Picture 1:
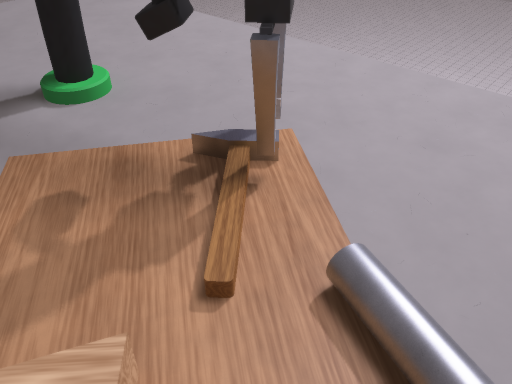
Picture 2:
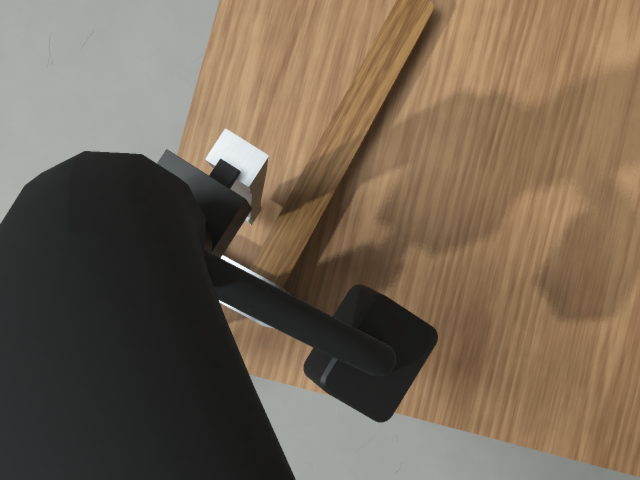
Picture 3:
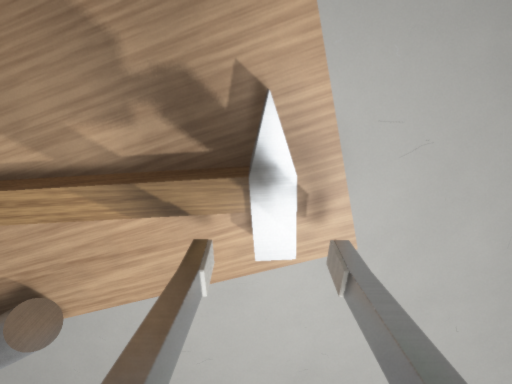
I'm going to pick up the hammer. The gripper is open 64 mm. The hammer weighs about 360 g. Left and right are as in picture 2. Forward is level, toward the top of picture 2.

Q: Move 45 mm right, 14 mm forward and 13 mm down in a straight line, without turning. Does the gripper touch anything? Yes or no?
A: Yes
